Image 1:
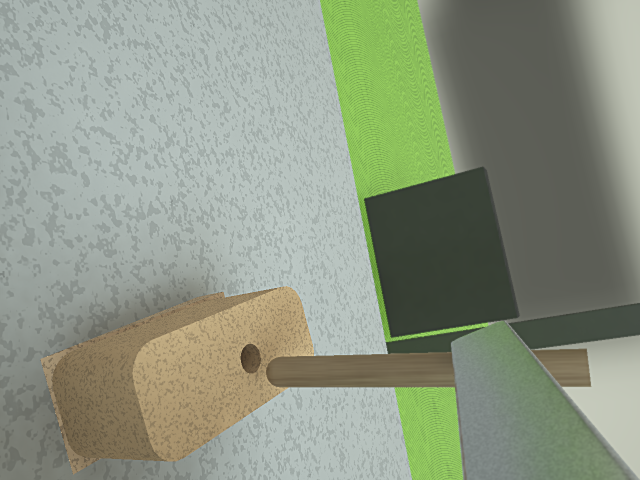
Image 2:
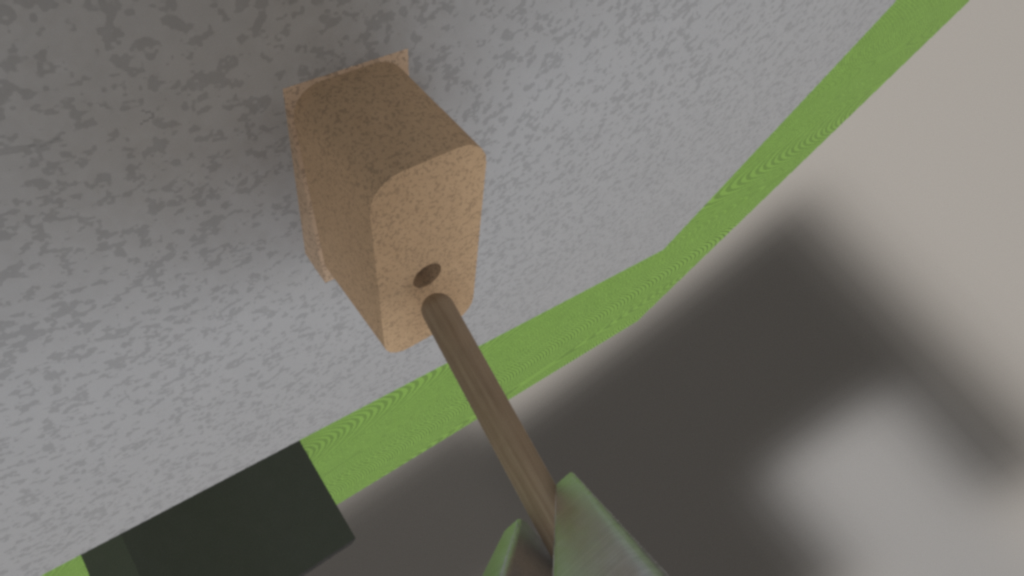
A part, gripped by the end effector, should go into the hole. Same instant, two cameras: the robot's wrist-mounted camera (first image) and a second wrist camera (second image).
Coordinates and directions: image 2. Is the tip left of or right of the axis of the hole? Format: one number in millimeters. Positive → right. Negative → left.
-2.5
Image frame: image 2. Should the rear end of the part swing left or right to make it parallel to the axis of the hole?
Right
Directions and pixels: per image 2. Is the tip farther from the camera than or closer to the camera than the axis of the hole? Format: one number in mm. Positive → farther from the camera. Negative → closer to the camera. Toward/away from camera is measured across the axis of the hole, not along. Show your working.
Image 2: tip at (430, 296), hole at (427, 275)
Image 1: tip at (268, 372), hole at (250, 358)
Let g be the gap along the axis, d the offset away from image 2's camera, and s the offset to the right in image 2
s ≈ -2.5 mm
In image 2 it looks 4.3 mm out along the axis: 0.86 g + 0.51 d = 4.3
In image 1 it looks 4.1 mm across the axis (down is positive): -0.62 d - 0.79 s = 4.1
Solving: g = 7.0 mm, d = -3.4 mm
So: -3.4
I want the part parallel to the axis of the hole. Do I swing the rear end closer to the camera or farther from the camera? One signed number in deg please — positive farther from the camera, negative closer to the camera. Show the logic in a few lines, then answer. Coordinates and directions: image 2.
If it were straight, the part would be seen about 61° from end-on
It's seen about 68° from end-on
Its rear end leans 68 - 61 = 7° farther from the camera, so its tip points closer to the camera
So: -7
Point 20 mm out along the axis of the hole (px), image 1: (307, 353)
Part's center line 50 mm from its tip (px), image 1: (452, 369)
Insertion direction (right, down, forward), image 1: [-0.81, 0.19, 0.56]
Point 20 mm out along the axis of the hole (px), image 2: (473, 331)
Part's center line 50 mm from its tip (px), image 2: (534, 486)
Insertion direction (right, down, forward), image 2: [-0.60, -0.67, 0.43]
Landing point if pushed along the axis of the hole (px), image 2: (414, 276)
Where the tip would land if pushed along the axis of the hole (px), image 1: (249, 373)
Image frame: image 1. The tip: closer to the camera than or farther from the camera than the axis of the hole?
Closer
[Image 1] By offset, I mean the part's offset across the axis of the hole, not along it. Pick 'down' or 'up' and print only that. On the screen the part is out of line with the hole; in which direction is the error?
down
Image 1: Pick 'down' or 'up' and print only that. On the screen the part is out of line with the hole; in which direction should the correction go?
up
